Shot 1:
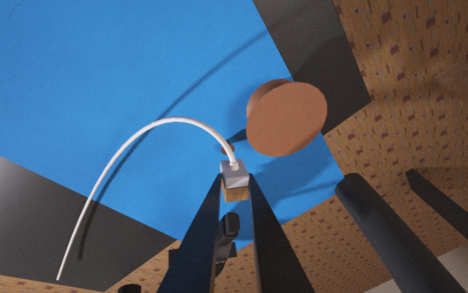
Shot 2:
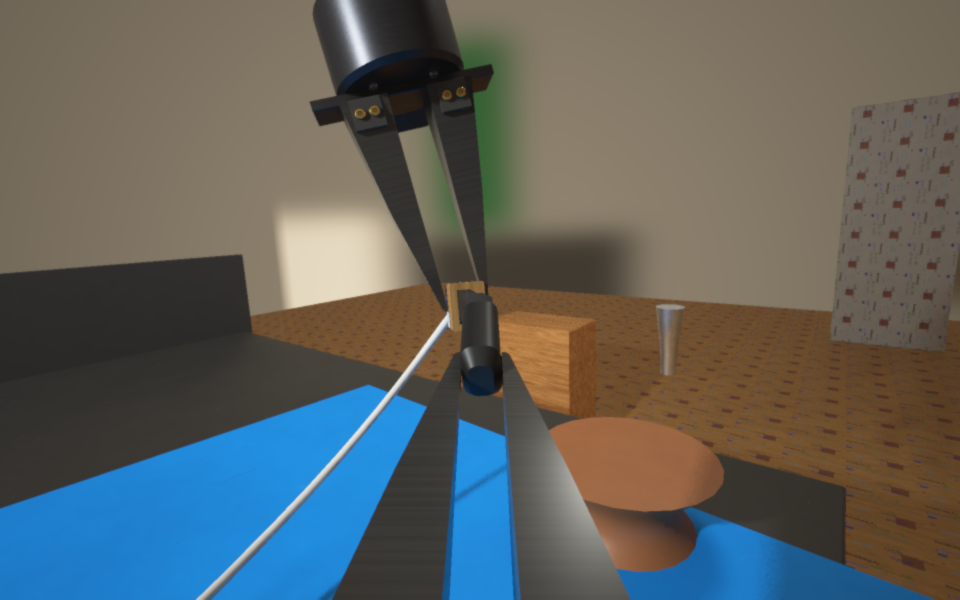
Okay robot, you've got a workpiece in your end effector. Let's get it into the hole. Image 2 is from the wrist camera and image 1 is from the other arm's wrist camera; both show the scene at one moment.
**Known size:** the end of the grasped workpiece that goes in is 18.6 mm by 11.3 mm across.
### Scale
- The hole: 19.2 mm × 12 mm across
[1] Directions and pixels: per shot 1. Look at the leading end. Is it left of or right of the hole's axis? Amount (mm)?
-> 0.0 mm
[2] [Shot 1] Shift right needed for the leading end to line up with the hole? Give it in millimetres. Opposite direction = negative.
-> 0.0
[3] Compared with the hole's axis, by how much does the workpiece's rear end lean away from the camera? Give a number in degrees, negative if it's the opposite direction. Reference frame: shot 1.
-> 24.0
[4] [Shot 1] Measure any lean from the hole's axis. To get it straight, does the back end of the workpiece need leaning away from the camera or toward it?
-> Toward the camera
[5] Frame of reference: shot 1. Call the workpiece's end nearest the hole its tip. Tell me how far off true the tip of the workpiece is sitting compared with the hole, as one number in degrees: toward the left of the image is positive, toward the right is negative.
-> -16.7°
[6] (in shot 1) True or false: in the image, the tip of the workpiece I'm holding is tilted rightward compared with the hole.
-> True
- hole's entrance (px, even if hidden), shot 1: (234, 190)
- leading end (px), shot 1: (234, 221)
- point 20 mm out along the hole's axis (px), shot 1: (234, 207)
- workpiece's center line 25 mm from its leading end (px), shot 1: (227, 229)
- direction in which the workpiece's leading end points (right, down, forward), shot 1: [0.28, -0.57, -0.77]
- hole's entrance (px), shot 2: (468, 306)
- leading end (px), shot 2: (481, 309)
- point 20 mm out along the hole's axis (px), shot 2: (474, 308)
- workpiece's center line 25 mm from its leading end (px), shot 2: (481, 338)
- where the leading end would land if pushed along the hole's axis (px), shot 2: (468, 306)
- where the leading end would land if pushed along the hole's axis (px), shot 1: (234, 190)
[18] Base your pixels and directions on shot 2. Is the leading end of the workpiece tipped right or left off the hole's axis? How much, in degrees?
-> 9.7° right
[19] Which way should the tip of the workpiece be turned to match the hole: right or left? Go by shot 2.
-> Left
